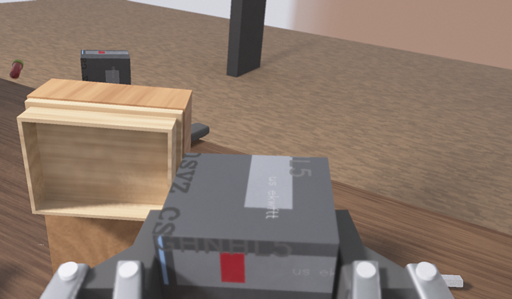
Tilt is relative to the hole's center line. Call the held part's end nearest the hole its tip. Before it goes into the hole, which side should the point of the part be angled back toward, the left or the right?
It should be angled back toward the left.
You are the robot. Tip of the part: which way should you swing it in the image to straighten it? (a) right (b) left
b
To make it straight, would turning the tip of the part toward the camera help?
No
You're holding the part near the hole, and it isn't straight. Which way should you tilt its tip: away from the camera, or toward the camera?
away
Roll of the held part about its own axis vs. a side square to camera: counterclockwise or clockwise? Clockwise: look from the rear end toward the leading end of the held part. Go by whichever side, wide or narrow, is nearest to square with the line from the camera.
counterclockwise
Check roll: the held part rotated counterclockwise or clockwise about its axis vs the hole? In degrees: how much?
5° counterclockwise
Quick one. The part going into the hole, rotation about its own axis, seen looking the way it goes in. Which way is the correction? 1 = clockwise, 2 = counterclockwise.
1
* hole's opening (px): (98, 173)
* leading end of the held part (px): (256, 195)
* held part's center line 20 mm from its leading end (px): (251, 233)
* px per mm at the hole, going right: 2.7
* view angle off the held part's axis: 37°
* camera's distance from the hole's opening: 17.7 cm
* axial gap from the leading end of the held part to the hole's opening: 16 mm
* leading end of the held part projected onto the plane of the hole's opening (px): (255, 173)
